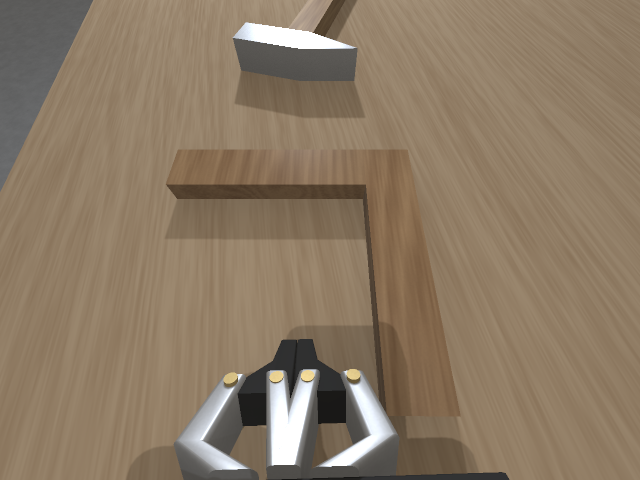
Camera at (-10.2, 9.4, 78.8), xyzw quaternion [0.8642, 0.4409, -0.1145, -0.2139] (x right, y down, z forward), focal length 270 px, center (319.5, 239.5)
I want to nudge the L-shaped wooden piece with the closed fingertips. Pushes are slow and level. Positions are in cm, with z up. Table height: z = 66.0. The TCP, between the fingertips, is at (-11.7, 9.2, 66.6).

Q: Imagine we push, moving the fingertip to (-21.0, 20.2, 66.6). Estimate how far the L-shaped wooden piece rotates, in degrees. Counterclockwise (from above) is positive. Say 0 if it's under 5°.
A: 0

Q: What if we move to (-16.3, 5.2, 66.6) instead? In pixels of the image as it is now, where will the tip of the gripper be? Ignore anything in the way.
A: (165, 319)
